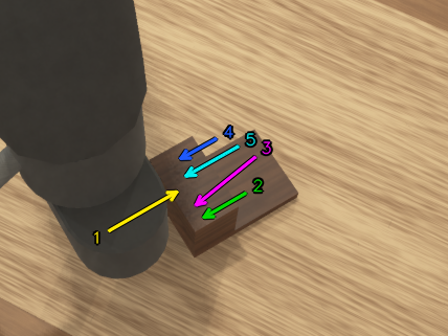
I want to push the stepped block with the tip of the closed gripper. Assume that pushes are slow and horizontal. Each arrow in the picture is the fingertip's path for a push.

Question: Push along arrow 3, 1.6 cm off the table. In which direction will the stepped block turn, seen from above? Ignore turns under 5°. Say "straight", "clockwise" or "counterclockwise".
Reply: straight
